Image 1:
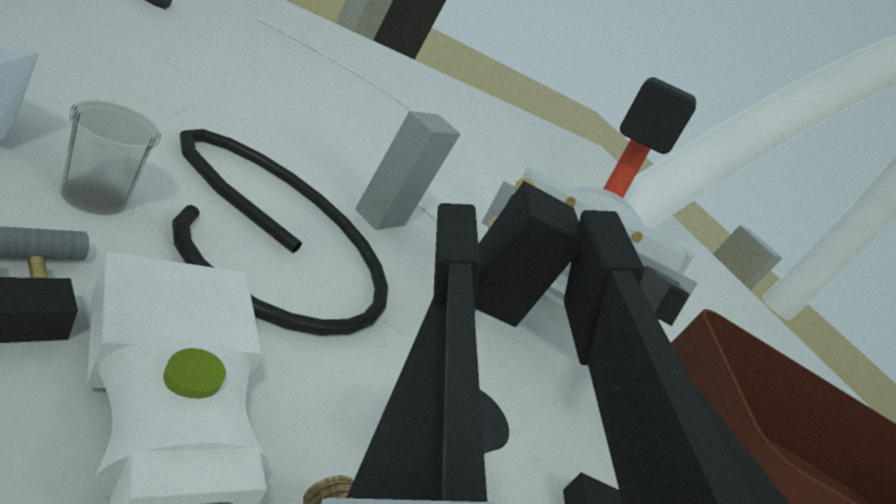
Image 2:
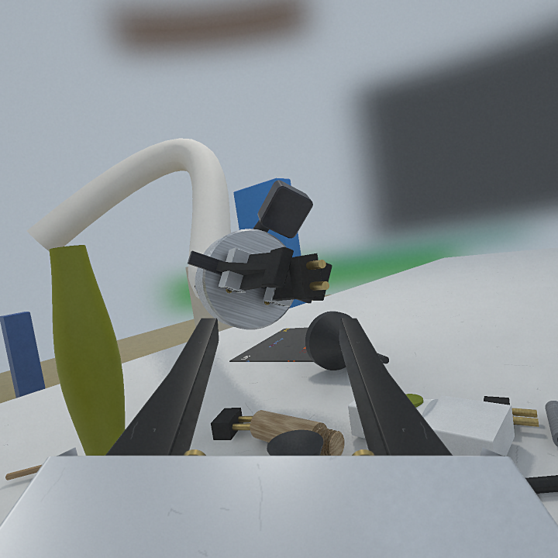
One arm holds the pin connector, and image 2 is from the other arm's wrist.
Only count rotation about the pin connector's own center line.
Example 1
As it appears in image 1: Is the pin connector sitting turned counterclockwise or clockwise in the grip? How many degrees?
clockwise, 27°
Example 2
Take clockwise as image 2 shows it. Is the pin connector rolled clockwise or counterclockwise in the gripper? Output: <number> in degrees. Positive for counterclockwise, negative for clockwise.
27
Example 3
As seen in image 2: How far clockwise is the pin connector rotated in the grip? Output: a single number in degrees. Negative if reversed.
-27
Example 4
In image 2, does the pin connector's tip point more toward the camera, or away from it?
toward
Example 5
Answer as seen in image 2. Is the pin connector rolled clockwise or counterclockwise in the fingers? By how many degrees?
counterclockwise, 27°
